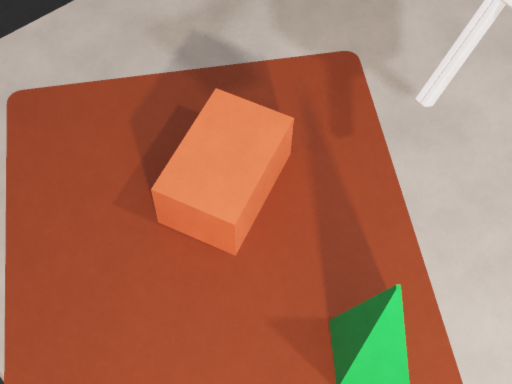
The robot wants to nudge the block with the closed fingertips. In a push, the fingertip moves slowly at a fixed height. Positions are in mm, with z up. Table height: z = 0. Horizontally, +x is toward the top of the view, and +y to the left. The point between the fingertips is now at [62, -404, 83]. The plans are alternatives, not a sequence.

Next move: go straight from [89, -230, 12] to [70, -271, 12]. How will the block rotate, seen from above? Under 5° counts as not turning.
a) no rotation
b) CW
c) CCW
b

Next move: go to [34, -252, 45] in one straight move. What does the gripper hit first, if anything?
The block

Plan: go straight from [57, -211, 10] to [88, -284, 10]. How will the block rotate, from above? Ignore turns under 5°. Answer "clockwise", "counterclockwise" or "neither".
clockwise

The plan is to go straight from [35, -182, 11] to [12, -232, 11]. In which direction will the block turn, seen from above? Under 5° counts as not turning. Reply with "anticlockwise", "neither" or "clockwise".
anticlockwise

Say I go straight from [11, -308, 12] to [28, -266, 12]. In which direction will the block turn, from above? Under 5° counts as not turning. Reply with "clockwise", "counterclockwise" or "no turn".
clockwise

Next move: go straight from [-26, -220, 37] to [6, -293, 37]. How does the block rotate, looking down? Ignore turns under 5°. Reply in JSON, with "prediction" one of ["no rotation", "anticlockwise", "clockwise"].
{"prediction": "anticlockwise"}

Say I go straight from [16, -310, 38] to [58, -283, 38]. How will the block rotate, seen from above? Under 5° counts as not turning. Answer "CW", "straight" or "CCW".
CCW

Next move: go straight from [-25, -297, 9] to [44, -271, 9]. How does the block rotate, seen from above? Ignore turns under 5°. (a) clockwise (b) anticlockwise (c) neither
a

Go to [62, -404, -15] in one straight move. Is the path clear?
No.

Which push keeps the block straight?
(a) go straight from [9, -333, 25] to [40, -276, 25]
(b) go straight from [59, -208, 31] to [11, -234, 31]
(a)

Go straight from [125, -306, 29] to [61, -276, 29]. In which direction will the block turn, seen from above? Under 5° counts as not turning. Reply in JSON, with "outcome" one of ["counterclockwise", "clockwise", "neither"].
{"outcome": "neither"}

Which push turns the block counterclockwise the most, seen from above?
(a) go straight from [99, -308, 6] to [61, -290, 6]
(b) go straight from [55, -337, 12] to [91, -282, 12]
(b)

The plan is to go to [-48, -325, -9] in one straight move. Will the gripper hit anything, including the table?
Yes.
